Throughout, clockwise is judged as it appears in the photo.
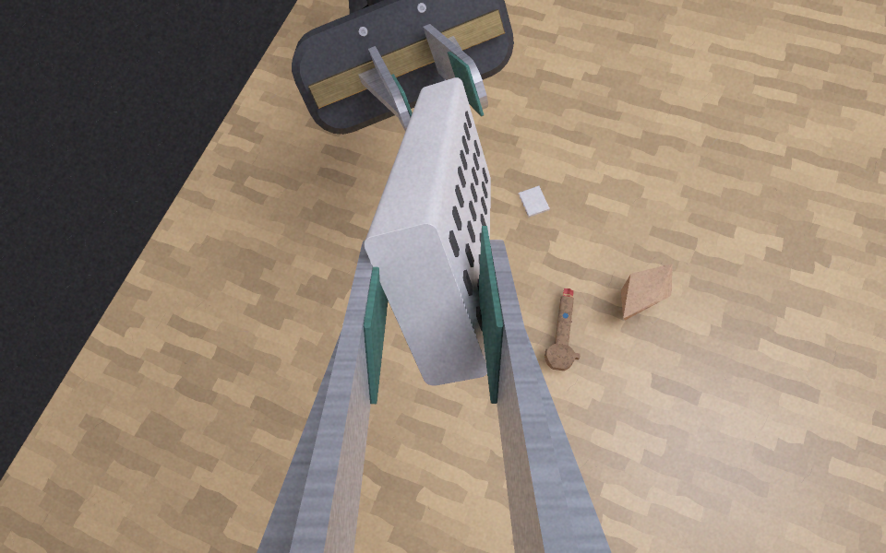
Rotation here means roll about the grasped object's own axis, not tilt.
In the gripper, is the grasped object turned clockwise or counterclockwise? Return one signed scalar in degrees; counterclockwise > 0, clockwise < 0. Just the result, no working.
18
